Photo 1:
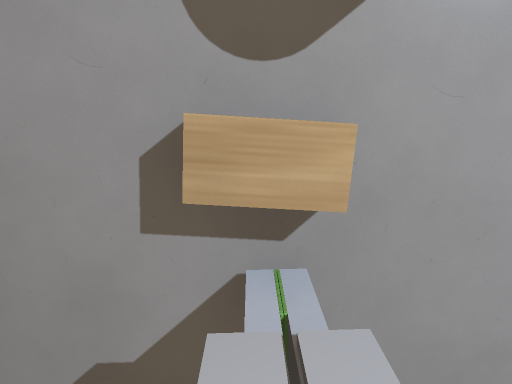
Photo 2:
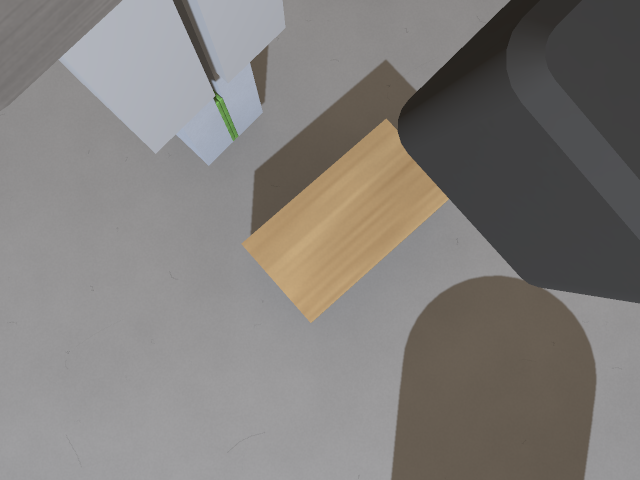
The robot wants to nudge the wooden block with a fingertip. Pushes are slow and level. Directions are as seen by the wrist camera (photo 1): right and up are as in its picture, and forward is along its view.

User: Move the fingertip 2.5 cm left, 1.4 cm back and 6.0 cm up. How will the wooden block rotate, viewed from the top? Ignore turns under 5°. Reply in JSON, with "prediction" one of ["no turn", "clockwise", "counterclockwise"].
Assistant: {"prediction": "clockwise"}
